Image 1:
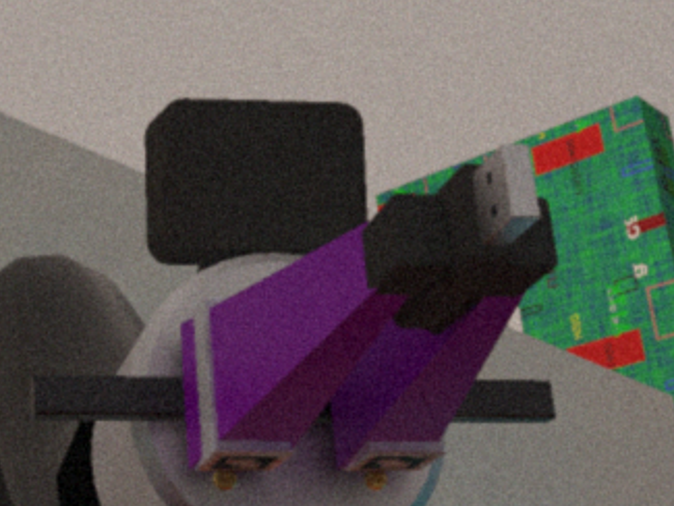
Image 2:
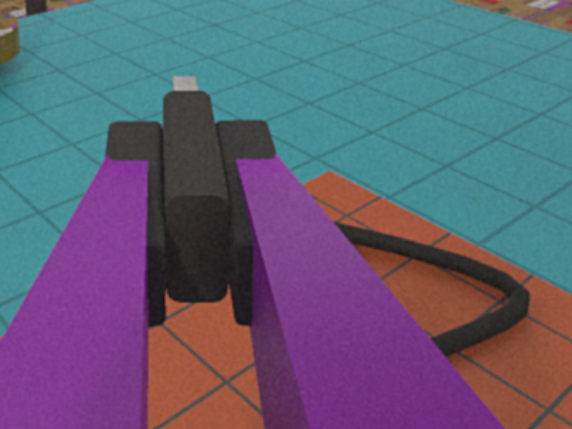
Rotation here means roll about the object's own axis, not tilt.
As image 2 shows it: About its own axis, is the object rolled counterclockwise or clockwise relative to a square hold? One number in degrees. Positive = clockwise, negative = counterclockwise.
0.6
